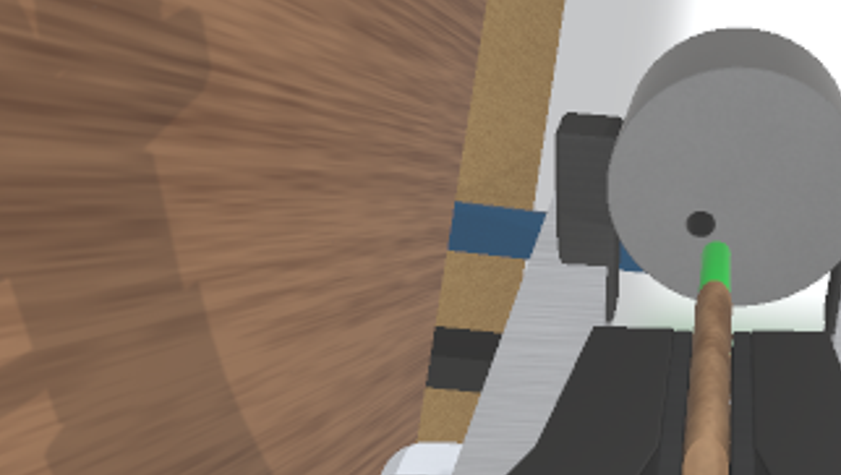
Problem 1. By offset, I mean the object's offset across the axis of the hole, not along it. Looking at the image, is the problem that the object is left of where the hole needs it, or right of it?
It's right of it.
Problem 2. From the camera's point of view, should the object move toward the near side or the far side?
Toward the far side.
